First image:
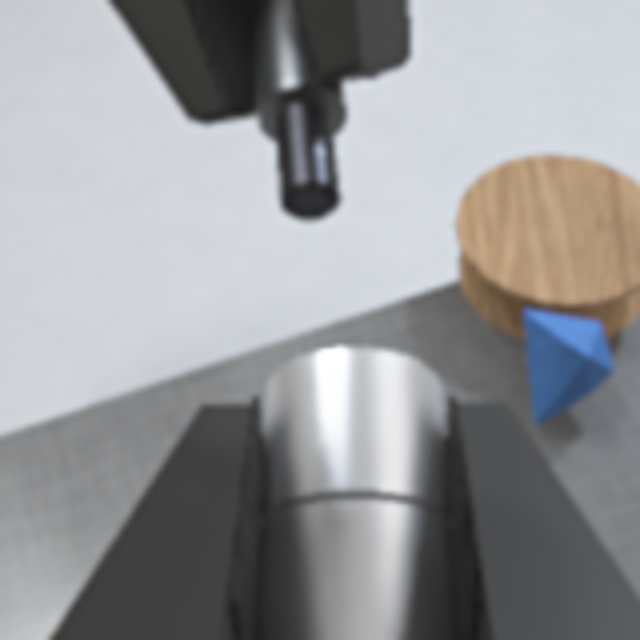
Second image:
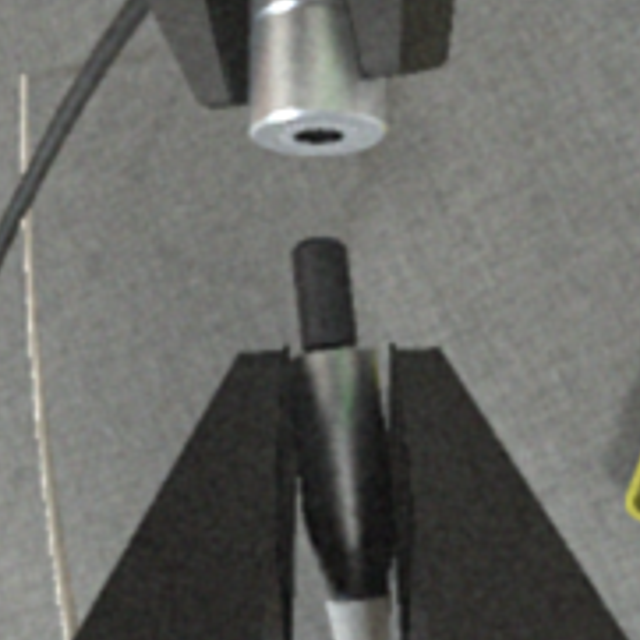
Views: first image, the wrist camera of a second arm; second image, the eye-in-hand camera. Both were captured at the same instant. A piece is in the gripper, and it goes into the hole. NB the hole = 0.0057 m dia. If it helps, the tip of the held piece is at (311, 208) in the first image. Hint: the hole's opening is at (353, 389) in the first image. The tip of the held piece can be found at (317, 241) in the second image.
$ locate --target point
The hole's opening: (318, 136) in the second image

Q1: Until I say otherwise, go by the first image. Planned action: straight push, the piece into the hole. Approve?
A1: No. Tilt the piece's back end 5 degrees to the right and 2 degrees nearer to the camera, pivoting on its leading end. Move the piece 4 mm to the right and 8 mm further from the camera. Then push it straight in.
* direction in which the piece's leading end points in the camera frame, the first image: [0.09, 0.79, -0.61]
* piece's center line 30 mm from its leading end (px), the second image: (355, 569)
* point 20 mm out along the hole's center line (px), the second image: (322, 318)
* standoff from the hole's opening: 14 mm
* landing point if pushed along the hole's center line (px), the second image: (315, 109)
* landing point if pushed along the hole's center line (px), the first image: (308, 344)
